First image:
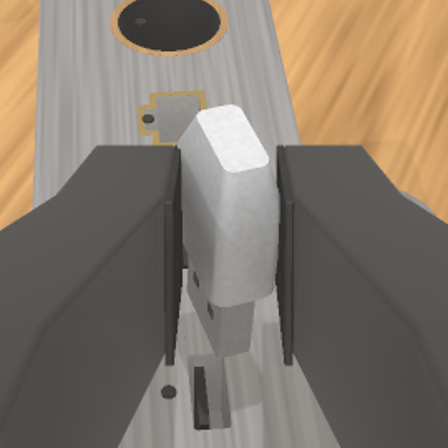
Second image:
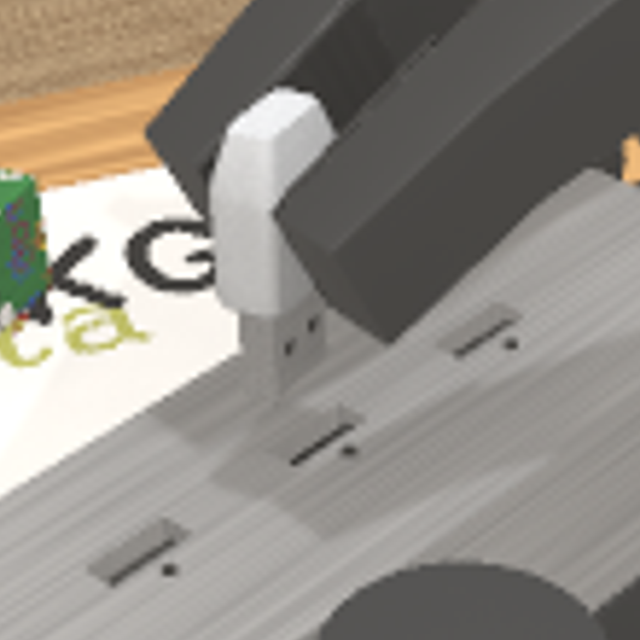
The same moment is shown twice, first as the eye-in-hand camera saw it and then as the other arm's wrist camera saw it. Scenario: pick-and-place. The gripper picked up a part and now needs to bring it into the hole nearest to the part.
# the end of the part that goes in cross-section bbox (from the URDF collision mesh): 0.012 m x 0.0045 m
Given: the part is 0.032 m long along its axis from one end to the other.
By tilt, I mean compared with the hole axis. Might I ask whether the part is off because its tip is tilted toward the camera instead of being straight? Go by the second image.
Yes
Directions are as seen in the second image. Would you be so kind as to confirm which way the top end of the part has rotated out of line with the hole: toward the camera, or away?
Away
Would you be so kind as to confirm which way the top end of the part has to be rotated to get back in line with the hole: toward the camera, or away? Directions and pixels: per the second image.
Toward
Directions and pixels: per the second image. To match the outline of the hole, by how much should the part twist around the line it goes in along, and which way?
Clockwise, 15.1°.
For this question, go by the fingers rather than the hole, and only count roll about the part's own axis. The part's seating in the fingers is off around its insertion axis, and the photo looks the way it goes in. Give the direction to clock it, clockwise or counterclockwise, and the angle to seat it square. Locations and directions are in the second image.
clockwise, 20.6°
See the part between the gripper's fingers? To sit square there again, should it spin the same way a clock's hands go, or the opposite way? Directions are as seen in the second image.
It should spin the same way as a clock's hands, by 20.6°.
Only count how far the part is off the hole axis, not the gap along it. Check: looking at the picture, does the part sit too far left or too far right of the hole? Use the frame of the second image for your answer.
Too far left
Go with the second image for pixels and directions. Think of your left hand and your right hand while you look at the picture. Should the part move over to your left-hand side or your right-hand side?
It should move over to the right-hand side.
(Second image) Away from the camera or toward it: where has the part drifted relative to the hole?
Toward it
